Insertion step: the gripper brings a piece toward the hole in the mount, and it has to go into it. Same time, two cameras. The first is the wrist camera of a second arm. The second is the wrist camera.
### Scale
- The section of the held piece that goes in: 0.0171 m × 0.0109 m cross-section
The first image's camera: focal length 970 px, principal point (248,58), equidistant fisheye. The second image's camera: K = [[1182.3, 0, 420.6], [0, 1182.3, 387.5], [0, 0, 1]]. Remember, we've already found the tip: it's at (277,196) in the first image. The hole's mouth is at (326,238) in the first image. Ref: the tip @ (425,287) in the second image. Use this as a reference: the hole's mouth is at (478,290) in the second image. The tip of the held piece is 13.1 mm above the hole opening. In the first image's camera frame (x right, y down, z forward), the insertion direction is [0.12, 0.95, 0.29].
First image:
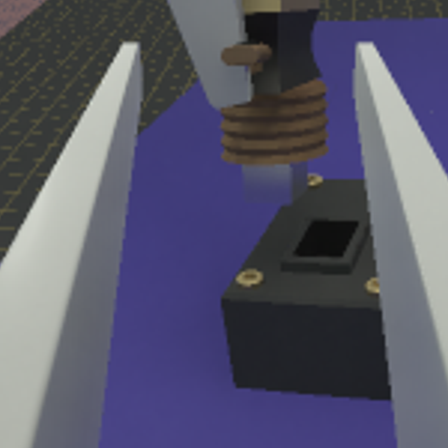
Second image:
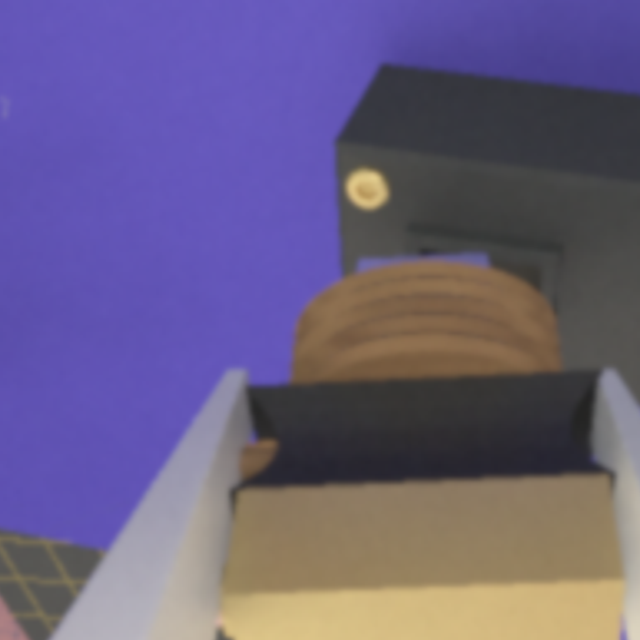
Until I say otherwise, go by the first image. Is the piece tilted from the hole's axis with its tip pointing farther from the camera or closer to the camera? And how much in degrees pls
closer, 13 deg
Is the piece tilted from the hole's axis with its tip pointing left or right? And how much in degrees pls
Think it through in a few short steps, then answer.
Tip at (277,196)
30 mm back along its center line: (273,65)
If it were straight, that would be at (261,72)
The difference has a component of 11.7 px right
At about 4.51 px/mm, that's 11.7 / 4.51 = 2.6 mm
Its tail end leans asin(2.6 / 30) = 5° that way, so its tip points left
=> left, 5 deg
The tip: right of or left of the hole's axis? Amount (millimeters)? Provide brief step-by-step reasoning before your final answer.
Tip at (277,196), hole at (326,238)
Gap along the axis ≈ 13.1 mm
Pushed straight in, it lands at (283,246)
Its miss has a component of 44.3 px left
Scale that way ≈ 4.26 px/mm
Offset = 44.3 / 4.26 = 10.4 mm
=> left, 10.4 mm
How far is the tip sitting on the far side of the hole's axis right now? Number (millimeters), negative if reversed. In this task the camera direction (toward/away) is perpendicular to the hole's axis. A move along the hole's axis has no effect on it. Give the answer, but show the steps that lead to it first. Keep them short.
The first image: tip at (277,196), hole at (326,238)
The second image: tip at (425,287), hole at (478,290)
Let g be the gap along the axis, d the offset away from the first image's camera, and s the offset to the right in the first image
s ≈ -10.4 mm
In the first image it looks 10.7 mm out along the axis: 0.88 g + 0.47 d + 0.01 s = 10.7
In the second image it looks -7.0 mm across the axis (right is positive): 0.84 d + 0.54 s = -7.0
Solving: g = 13.2 mm, d = -1.6 mm
=> -1.6
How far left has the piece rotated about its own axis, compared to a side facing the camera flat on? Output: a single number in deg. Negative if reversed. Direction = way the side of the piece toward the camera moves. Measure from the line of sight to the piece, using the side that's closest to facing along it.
+15
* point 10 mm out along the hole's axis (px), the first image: (323,200)
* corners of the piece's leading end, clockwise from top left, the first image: (245,203), (264,188), (307,189), (290,204)
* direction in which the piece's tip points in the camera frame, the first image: [0.03, 1.00, 0.06]
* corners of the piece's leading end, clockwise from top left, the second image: (361,259), (484,253), (486,314), (368,320)
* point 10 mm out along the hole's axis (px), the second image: (463,332)
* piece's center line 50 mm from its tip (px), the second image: (426,583)
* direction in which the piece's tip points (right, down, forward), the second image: [0.00, -0.67, 0.74]
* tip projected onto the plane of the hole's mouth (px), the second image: (447,233)
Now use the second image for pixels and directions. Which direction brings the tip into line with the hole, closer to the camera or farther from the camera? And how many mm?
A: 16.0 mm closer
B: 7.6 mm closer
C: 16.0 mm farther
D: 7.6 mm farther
D
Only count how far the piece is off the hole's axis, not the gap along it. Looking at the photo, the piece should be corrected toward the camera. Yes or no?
No
